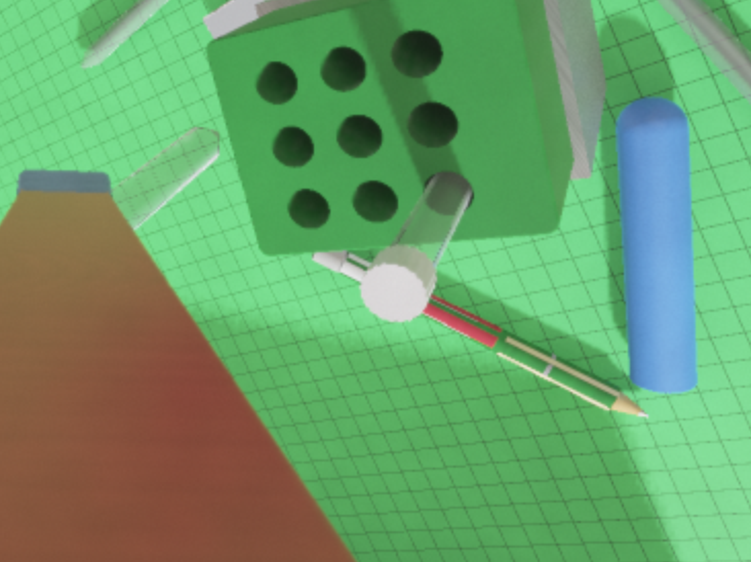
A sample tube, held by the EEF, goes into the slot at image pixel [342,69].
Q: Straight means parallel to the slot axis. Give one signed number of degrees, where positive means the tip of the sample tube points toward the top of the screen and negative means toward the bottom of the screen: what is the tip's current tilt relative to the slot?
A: 2
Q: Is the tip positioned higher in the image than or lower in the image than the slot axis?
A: lower
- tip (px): [215, 134]
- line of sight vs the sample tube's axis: 29°
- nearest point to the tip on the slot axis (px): [325, 82]
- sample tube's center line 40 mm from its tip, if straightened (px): [127, 195]
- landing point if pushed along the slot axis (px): [235, 119]
